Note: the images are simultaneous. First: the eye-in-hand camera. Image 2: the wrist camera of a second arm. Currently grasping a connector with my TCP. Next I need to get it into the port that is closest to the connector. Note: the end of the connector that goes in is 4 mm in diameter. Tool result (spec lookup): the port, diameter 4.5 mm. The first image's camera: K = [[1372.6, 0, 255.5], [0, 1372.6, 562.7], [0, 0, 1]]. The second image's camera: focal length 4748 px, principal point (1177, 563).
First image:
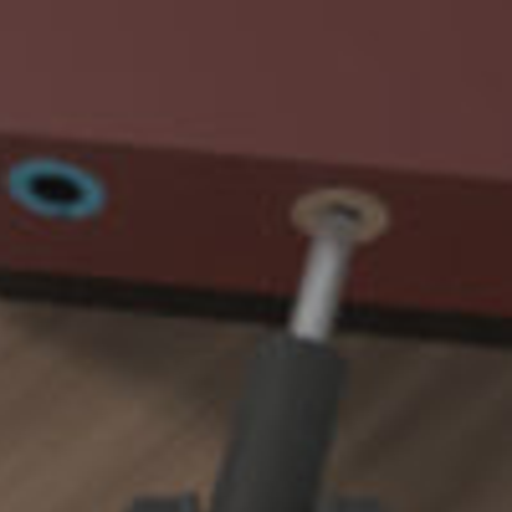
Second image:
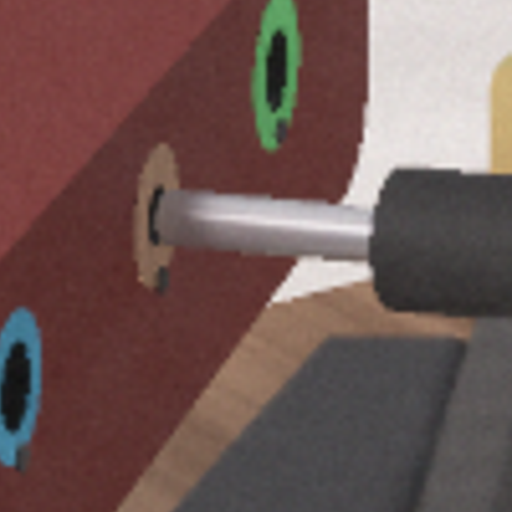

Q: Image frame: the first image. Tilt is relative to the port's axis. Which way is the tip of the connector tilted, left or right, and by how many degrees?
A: Right, 8 degrees
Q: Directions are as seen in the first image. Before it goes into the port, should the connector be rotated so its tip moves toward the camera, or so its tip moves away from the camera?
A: It should be rotated so its tip moves toward the camera.
